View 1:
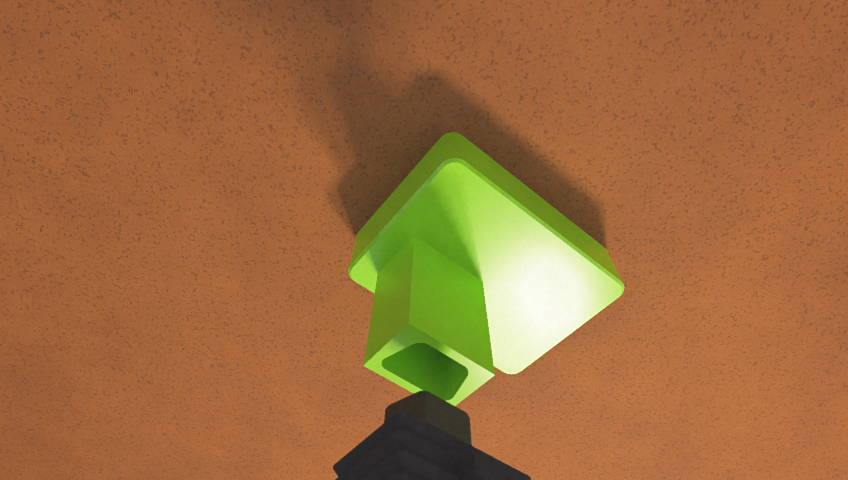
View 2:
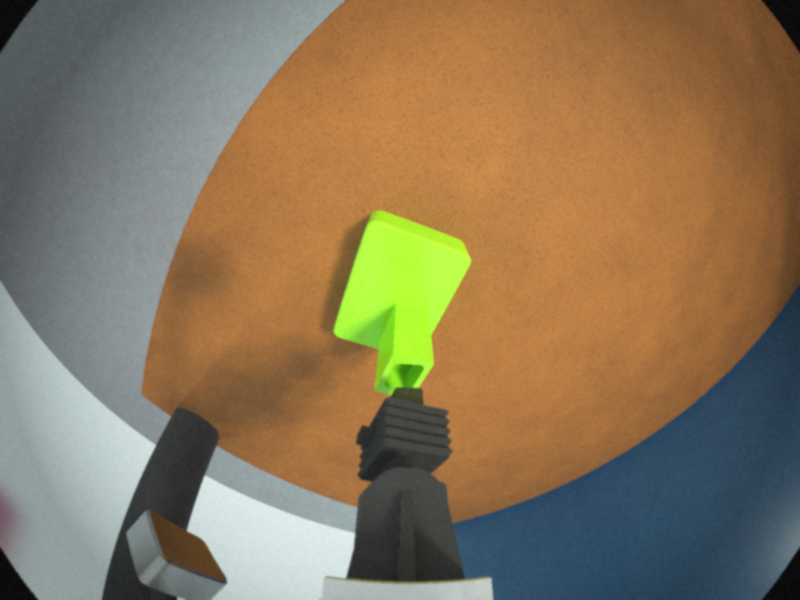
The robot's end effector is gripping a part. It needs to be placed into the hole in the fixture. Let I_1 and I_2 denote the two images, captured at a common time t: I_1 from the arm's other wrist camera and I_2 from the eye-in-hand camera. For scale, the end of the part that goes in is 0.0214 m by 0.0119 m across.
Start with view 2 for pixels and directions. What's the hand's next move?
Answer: Move the part 1.0 mm away from the camera. Then guide it straight in.
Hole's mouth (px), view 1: (429, 370)
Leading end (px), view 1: (432, 413)
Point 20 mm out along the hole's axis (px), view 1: (428, 434)
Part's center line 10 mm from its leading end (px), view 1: (432, 449)
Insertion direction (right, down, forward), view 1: [0.02, -0.54, 0.84]
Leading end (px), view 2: (402, 398)
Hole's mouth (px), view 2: (402, 378)
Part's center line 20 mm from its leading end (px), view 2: (401, 436)
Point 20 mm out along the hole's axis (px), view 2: (401, 411)
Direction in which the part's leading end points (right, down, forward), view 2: [0.02, -0.54, 0.84]
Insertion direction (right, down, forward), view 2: [0.02, -0.54, 0.84]
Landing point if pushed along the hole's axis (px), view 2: (402, 377)
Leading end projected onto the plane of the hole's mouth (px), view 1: (432, 371)
